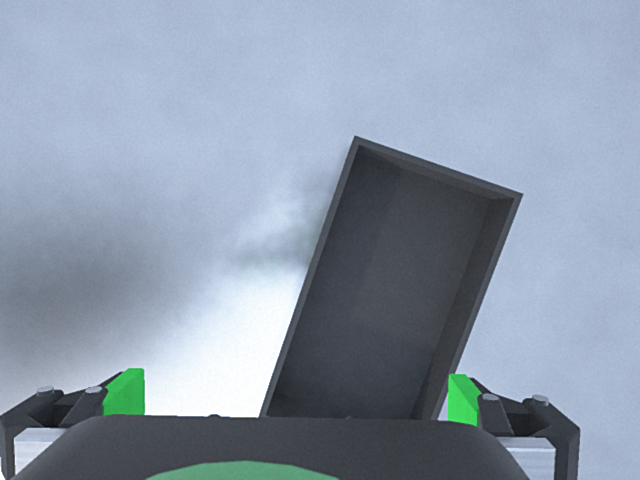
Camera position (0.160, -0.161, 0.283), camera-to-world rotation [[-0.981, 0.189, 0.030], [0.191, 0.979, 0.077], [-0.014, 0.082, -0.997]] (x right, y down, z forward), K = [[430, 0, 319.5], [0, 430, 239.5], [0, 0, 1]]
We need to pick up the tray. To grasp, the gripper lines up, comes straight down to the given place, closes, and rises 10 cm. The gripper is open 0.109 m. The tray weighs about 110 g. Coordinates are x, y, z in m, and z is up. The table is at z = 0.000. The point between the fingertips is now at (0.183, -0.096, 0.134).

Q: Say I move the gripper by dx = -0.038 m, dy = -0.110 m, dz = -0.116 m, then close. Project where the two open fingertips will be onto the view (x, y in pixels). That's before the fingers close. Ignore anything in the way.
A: (245, 125) and (424, 127)

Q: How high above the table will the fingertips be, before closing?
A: 0.017 m

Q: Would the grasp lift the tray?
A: No

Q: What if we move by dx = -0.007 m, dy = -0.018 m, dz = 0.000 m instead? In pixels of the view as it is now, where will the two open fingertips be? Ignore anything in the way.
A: (154, 340) and (459, 345)

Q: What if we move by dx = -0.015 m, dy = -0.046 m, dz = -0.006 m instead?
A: (163, 258) and (461, 262)

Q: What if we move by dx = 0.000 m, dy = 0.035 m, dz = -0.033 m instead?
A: (193, 434) and (439, 439)

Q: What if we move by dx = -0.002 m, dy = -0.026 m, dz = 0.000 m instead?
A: (133, 320) and (439, 325)

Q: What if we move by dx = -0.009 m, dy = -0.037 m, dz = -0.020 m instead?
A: (166, 276) and (440, 280)

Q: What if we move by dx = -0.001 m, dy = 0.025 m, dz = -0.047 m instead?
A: (200, 398) and (430, 402)
